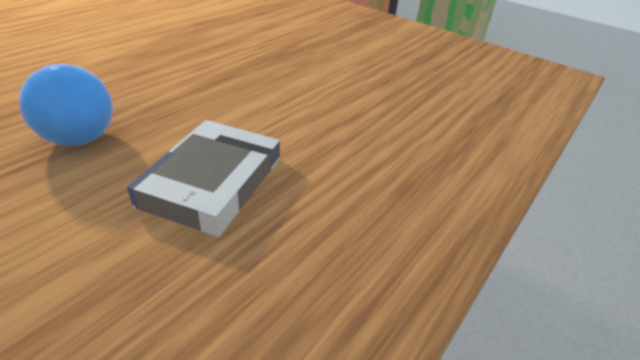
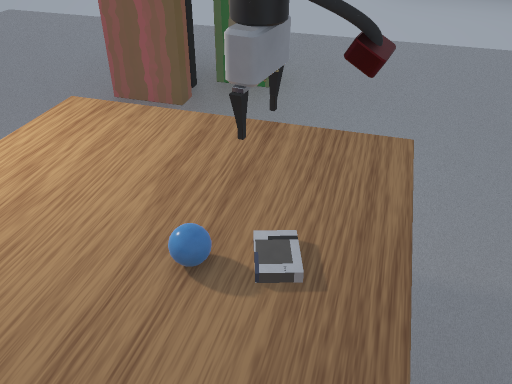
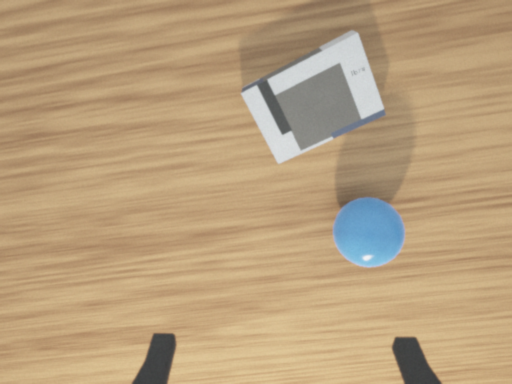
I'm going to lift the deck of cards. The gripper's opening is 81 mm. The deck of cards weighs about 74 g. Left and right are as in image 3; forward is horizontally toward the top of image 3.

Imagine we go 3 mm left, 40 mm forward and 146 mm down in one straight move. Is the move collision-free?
Yes
